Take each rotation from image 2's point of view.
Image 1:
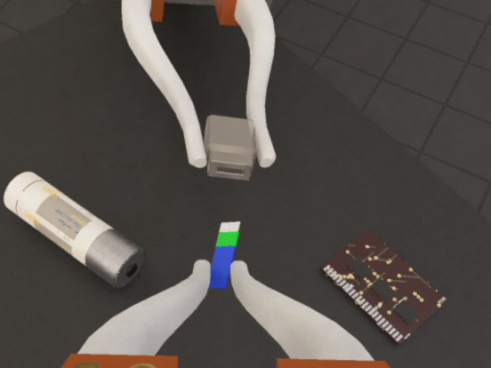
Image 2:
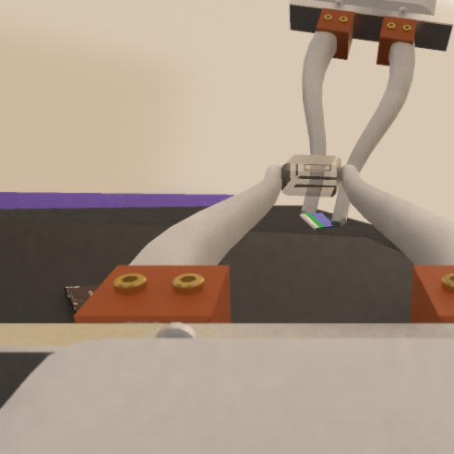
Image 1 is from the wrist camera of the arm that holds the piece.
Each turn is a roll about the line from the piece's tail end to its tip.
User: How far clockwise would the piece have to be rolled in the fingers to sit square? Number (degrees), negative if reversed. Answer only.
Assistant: -30
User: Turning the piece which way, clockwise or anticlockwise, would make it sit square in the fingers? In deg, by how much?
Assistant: Anticlockwise, 30°
